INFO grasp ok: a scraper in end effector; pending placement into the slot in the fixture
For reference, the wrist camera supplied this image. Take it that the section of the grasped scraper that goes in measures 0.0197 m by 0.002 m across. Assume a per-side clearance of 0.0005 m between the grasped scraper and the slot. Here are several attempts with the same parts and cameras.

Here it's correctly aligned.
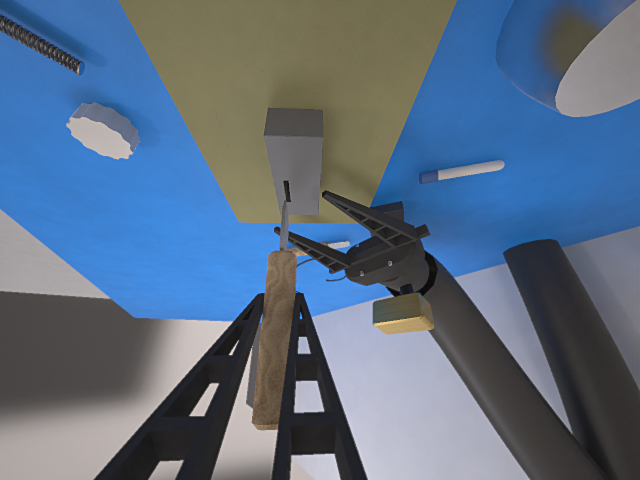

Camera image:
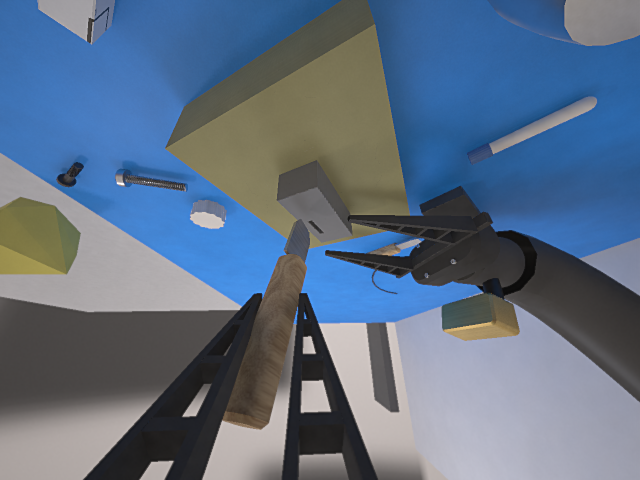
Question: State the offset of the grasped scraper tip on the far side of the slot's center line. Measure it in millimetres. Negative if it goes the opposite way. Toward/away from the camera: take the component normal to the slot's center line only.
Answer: -14.8
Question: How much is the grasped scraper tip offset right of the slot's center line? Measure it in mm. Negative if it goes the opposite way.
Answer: -8.4
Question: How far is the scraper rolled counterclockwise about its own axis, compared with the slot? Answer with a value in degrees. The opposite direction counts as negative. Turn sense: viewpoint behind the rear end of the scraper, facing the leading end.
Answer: 0
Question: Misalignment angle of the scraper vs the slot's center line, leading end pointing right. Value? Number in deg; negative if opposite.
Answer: 10
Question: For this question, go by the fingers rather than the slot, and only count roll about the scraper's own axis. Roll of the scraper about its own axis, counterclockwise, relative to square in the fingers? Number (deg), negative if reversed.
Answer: 26
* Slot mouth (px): [316, 227]

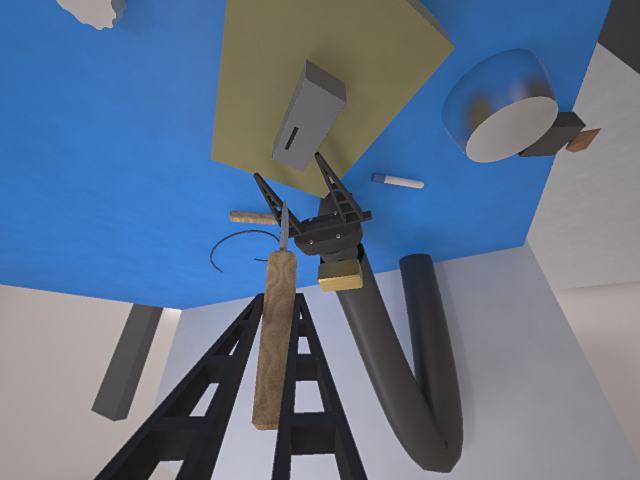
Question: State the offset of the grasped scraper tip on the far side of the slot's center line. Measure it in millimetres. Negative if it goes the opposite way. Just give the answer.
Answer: 2.9
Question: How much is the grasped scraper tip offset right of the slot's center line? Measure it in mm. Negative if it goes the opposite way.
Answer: 1.0
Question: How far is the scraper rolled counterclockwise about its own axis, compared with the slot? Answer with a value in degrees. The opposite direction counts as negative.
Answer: 26
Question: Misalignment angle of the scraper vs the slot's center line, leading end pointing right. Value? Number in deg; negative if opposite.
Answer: -1
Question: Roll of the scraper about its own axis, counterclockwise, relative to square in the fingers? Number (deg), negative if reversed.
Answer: 0
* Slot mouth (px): [291, 139]

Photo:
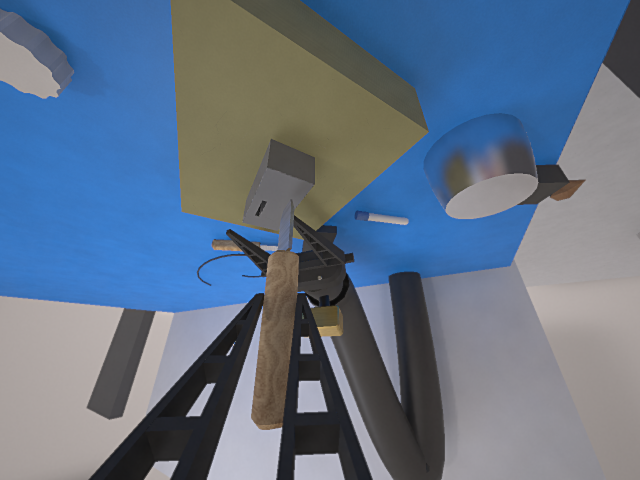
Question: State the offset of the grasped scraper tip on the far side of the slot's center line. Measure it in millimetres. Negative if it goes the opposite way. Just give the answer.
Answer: -20.8
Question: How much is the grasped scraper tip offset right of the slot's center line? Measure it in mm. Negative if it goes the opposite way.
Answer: 16.6
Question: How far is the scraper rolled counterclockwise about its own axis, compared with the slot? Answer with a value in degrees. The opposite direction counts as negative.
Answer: 2
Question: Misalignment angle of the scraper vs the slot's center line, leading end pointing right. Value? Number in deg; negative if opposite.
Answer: 0
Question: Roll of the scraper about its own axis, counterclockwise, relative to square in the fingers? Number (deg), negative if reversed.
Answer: -25
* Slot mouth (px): [260, 209]

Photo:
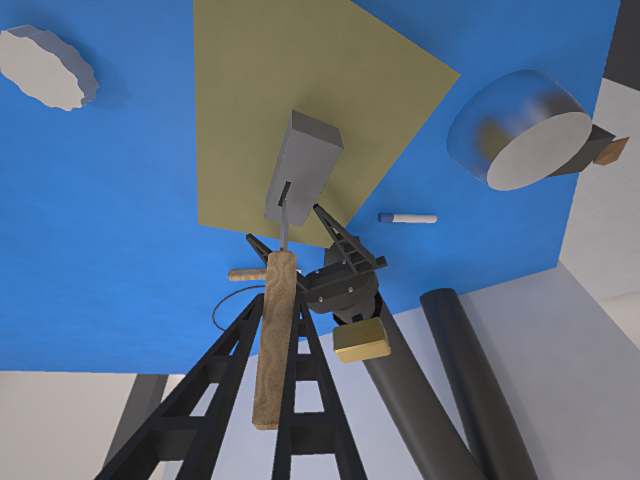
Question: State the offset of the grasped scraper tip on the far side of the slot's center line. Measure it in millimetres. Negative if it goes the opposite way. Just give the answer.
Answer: 3.1
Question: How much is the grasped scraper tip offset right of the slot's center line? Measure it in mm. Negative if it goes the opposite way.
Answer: 1.6
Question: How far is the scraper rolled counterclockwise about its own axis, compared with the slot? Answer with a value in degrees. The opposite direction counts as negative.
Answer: 21
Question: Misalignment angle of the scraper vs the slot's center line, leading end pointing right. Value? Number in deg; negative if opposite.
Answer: 2
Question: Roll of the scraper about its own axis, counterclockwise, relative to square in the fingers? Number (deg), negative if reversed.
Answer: 0
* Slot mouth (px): [284, 194]

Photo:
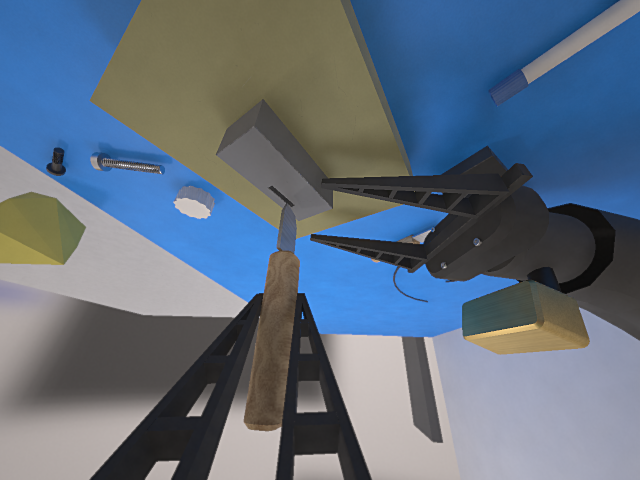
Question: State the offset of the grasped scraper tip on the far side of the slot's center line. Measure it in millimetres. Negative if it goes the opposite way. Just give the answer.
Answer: 5.6
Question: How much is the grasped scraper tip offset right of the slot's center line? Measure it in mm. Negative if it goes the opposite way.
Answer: 6.3
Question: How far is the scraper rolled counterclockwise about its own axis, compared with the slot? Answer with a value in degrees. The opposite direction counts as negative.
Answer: -18
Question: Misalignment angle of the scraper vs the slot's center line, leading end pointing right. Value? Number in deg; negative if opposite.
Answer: -1
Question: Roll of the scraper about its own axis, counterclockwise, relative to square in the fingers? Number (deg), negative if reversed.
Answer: 18
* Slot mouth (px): [282, 197]
